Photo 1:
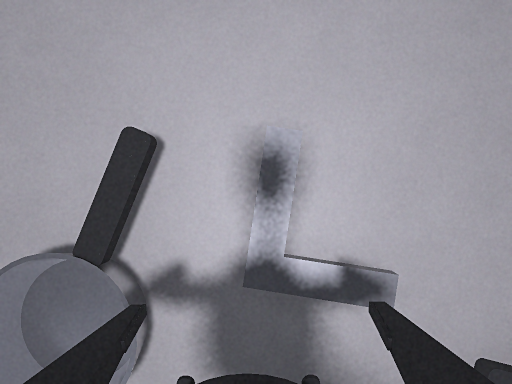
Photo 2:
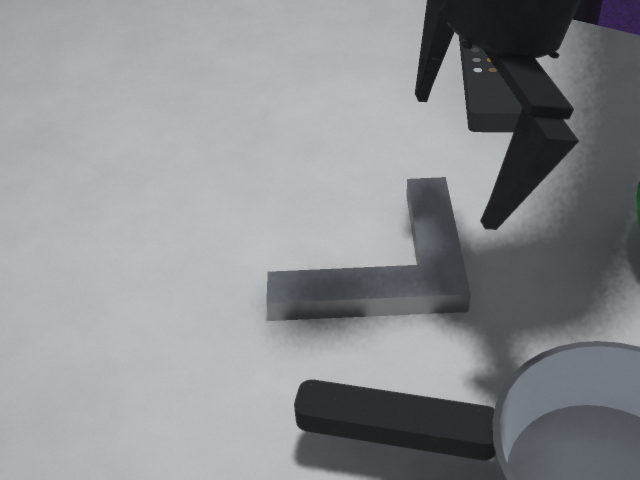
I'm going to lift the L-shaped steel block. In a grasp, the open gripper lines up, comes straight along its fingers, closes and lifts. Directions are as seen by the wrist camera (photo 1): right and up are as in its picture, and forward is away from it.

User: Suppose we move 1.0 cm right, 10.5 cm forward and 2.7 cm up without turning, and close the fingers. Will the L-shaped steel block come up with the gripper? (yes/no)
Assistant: yes

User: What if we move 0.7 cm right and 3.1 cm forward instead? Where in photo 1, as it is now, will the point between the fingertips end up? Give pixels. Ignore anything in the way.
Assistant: (268, 289)

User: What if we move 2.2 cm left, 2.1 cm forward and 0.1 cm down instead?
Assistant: (215, 296)

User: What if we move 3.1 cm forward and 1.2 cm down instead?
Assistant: (255, 310)

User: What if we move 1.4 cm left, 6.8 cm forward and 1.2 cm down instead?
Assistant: (235, 292)
